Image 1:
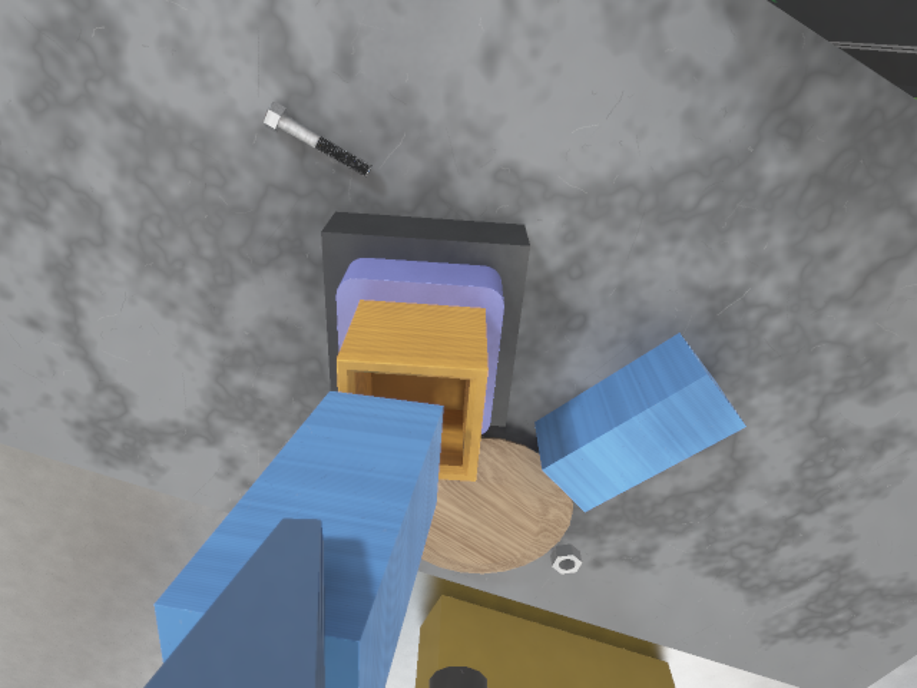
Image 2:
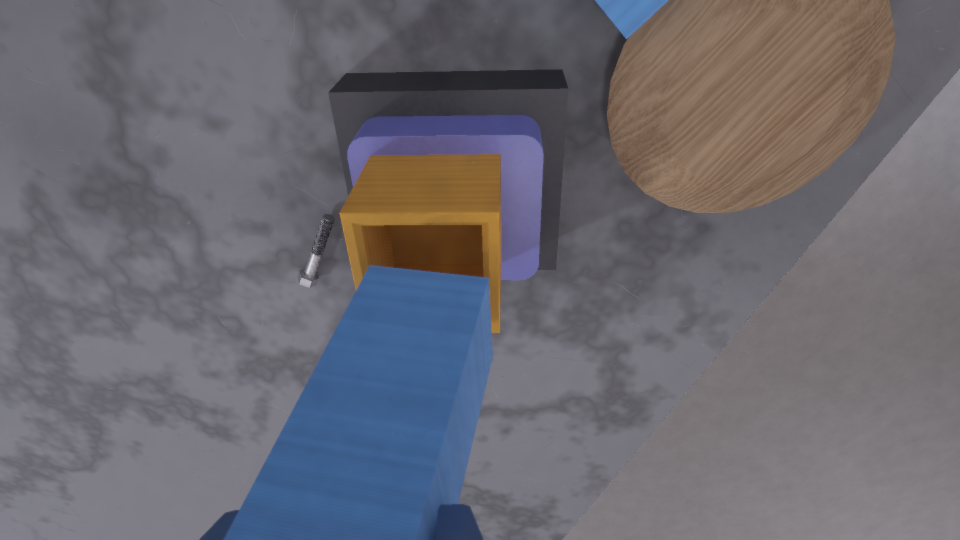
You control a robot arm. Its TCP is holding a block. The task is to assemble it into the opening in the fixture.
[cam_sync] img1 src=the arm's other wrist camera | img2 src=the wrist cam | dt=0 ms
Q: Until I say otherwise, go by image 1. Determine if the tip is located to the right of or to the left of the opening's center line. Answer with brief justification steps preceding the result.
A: Tip at (384, 448), opening at (410, 425)
Gap along the axis ≈ 8.6 mm
Pushed straight in, it lands at (388, 431)
Its miss has a component of 21.0 px to the left
Scale that way ≈ 3.0 px/mm
Offset = 21.0 / 3.0 = 7.0 mm
=> Left

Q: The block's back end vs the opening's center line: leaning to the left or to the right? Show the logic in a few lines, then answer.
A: Tip at (384, 448)
50 mm back along its center line: (330, 557)
If it were straight, that would be at (356, 585)
The difference has a component of 30.2 px to the left
At about 4.16 px/mm, that's 30.2 / 4.16 = 7.3 mm
Its back end leans asin(7.3 / 50) = 8° that way, so its tip points to the right
=> Left

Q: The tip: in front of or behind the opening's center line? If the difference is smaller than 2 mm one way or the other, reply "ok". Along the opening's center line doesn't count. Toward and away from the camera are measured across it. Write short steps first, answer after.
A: Image 1: tip at (384, 448), opening at (410, 425)
Image 2: tip at (434, 313), opening at (425, 278)
Let g be the gap along the axis, d the offset away from image 1's camera, and s the offset to the right in image 1
s ≈ -7.0 mm
In image 1 it looks 8.6 mm out along the axis: 0.63 g + 0.78 d + 0.02 s = 8.6
In image 2 it looks 5.1 mm across the axis (right is positive): 0.99 d - 0.13 s = 5.1
Solving: g = 8.6 mm, d = 4.2 mm
=> Behind

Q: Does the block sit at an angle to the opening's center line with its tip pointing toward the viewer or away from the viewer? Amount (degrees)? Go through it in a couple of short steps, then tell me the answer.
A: Tip at (384, 448)
50 mm back along its center line: (330, 557)
If it were straight, that would be at (356, 585)
The difference has a component of 19.7 px toward the viewer
At about 2.68 px/mm, that's 19.7 / 2.68 = 7.4 mm
Its back end leans asin(7.4 / 50) = 9° that way, so its tip points away from the viewer
=> Away, 9 deg
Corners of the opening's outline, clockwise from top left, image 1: (353, 375), (470, 382), (462, 470), (356, 463)
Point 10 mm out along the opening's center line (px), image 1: (407, 445)
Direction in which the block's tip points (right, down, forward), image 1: [0.15, -0.34, 0.93]
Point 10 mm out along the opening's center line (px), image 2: (421, 297)
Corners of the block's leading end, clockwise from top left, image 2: (369, 265), (488, 277), (492, 356), (389, 342)
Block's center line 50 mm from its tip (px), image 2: (381, 460)
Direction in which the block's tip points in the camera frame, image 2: [0.20, -0.67, 0.71]
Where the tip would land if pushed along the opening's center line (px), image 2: (437, 296)
